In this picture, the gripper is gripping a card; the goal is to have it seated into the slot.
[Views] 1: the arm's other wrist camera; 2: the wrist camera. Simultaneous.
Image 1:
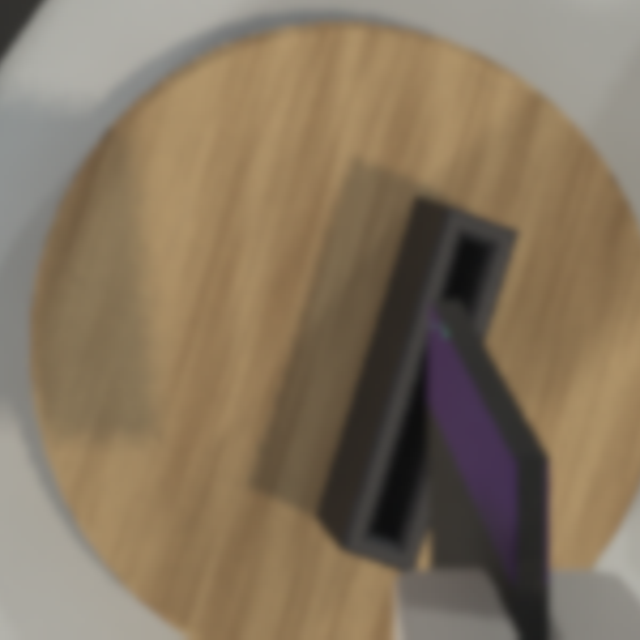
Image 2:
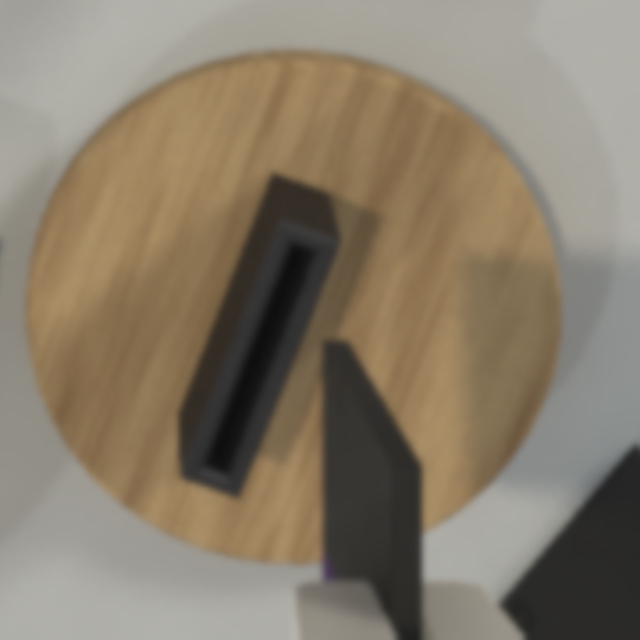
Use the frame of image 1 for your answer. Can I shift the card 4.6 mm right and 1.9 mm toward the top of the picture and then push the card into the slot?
Not yet. Tilt the card's tail end 3° right and 9° toward the top of the picture, pivoting on its leading end. Twist it 19° clockwise, as seen from its tail end. Then make that move, and guide it straight in.

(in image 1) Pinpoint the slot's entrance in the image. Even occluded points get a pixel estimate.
[431, 389]

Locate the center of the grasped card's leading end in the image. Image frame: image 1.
[444, 475]

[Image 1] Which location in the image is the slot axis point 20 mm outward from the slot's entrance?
[487, 429]

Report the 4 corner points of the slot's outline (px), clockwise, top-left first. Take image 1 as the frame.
[463, 235], [492, 245], [399, 546], [370, 536]

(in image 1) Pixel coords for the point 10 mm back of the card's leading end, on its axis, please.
[467, 529]

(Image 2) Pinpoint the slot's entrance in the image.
[259, 363]

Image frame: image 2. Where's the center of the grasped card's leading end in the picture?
[334, 484]

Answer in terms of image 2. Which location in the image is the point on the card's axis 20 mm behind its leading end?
[376, 577]

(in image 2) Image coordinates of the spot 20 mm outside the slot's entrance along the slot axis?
[273, 464]

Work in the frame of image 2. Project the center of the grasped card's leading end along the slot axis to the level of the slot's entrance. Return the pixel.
[308, 345]

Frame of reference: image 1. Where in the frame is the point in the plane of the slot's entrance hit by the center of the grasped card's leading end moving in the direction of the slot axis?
[375, 415]

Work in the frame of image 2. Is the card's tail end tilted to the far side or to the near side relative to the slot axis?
near side

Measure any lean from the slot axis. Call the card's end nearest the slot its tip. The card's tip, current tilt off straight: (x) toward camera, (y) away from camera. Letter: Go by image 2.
y
